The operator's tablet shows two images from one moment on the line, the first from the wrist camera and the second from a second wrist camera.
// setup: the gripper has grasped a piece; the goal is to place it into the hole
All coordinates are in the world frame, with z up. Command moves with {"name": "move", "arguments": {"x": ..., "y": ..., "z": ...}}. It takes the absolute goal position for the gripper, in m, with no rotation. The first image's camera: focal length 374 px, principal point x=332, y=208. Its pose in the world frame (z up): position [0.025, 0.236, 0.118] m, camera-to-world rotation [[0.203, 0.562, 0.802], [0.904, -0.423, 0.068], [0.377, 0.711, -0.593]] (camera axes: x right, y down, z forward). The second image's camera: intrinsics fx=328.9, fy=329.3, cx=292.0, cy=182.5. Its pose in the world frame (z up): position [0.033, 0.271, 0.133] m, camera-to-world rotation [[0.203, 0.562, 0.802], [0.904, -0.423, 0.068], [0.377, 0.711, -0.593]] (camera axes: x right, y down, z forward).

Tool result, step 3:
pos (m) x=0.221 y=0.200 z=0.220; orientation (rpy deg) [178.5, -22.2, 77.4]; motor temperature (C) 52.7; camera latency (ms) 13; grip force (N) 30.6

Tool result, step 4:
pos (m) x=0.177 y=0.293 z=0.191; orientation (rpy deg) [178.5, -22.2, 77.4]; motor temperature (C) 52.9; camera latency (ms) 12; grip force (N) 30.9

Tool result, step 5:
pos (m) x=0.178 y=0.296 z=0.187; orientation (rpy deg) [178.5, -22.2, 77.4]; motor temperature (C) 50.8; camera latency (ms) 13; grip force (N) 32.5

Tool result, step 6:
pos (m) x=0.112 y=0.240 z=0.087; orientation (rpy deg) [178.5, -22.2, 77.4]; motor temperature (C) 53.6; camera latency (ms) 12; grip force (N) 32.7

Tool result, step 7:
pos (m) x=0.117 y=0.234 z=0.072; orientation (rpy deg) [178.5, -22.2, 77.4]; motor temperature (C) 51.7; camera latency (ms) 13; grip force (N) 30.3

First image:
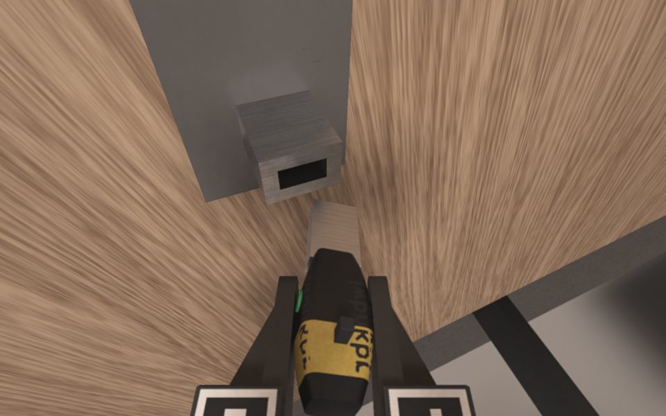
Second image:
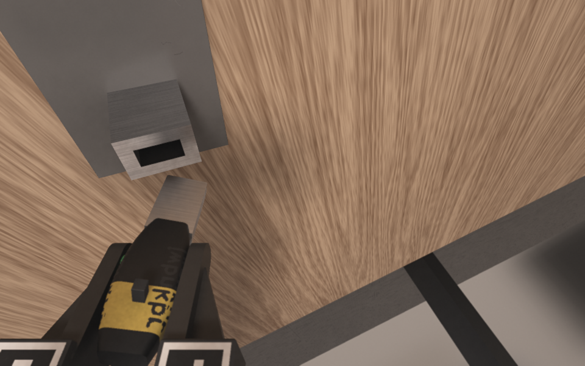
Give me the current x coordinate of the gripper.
0.117 m
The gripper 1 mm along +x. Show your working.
Now at x=0.117 y=0.234 z=0.072
Move by x=0.001 y=0.000 z=0.000
x: 0.117 + 0.001 = 0.118
y: 0.234 + 0.000 = 0.234
z: 0.072 + 0.000 = 0.072
Answer: {"name": "move", "arguments": {"x": 0.118, "y": 0.234, "z": 0.072}}
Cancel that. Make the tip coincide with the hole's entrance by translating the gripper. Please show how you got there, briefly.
Now at x=0.117 y=0.234 z=0.072
Move by x=-0.009 y=-0.004 z=-0.011
x: 0.117 - 0.009 = 0.108
y: 0.234 - 0.004 = 0.230
z: 0.072 - 0.011 = 0.061
Answer: {"name": "move", "arguments": {"x": 0.108, "y": 0.230, "z": 0.061}}
